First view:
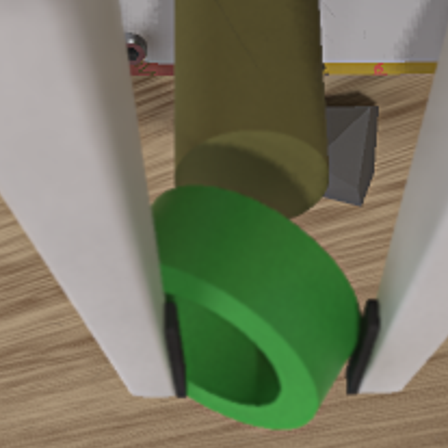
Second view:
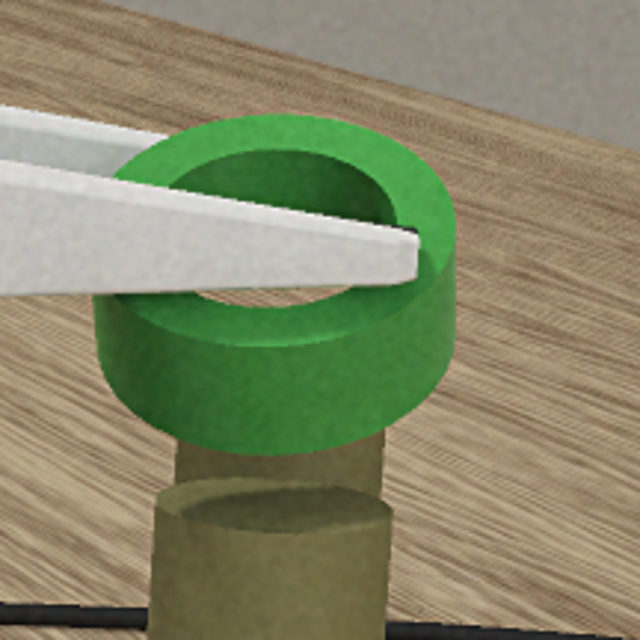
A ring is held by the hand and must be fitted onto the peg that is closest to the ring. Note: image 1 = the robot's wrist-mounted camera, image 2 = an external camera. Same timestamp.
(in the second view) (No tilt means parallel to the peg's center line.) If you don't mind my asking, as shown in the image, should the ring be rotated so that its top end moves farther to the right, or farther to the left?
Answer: Its top end should move 5° farther to the right.

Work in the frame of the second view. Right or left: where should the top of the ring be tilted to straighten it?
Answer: right

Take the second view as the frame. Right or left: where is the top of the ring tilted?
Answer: left

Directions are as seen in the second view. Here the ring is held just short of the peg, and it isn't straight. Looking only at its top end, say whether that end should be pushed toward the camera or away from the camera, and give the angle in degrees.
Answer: Away from the camera, 30°

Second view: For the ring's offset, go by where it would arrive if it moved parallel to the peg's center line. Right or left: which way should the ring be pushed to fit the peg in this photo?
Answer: It should be pushed to the right.

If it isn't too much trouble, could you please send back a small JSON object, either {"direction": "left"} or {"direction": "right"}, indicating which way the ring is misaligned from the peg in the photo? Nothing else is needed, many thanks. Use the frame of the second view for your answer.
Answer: {"direction": "left"}

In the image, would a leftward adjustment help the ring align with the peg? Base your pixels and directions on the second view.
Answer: No
